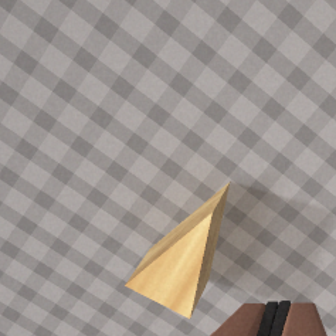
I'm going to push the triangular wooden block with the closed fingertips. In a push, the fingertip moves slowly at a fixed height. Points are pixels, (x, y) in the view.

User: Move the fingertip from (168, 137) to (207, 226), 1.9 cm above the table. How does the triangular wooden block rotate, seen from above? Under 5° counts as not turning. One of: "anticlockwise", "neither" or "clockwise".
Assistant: clockwise

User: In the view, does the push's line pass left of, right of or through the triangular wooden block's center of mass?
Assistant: Right of it

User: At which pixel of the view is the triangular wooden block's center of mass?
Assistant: (185, 255)

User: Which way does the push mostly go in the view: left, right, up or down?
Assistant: down
